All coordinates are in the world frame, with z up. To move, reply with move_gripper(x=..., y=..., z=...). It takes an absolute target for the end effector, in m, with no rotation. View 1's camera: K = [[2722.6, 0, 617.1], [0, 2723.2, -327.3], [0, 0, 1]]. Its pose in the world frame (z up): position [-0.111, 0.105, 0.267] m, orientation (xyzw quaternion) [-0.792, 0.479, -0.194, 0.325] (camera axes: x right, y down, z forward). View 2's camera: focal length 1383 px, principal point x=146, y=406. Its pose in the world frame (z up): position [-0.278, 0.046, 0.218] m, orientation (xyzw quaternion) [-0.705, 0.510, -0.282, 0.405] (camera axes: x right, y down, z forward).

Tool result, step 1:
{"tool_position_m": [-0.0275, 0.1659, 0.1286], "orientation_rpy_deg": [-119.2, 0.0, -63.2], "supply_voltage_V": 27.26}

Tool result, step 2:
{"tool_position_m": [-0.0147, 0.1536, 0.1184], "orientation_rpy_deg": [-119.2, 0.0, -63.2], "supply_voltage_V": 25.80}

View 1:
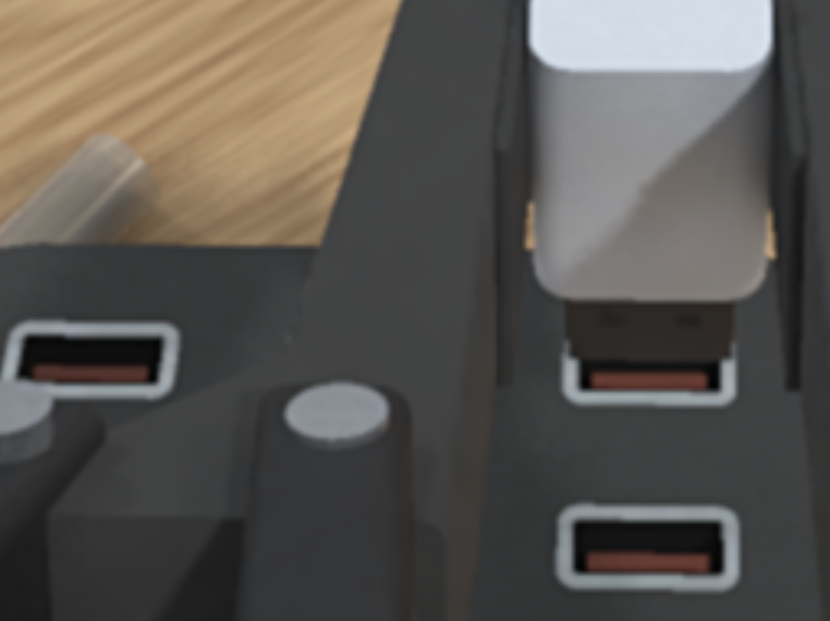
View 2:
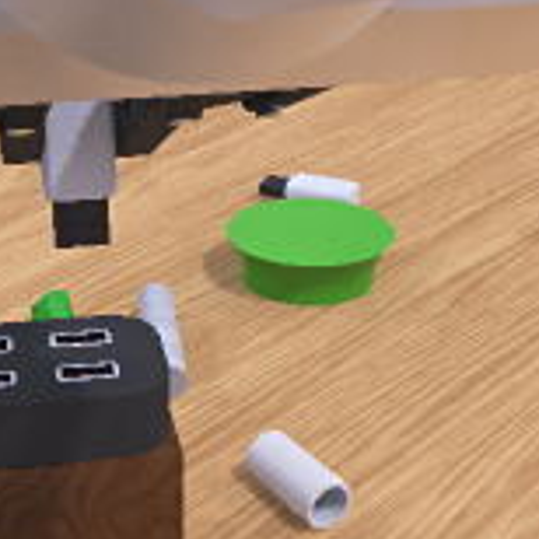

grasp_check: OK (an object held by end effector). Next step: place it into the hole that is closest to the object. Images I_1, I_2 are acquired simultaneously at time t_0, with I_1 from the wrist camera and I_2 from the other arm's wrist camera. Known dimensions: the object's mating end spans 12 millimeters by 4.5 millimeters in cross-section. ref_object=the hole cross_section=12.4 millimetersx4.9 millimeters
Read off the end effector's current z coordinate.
0.1184 m

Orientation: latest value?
[-119.2, 0.0, -63.2]

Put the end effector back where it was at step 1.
move_gripper(x=-0.0275, y=0.1659, z=0.1286)
